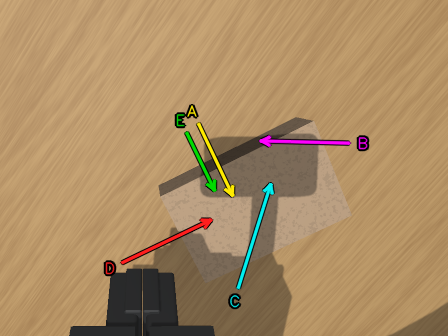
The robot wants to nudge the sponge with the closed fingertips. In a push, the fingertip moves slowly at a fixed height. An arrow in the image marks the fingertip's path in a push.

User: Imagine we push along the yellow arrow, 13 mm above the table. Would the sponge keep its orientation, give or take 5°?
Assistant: No.
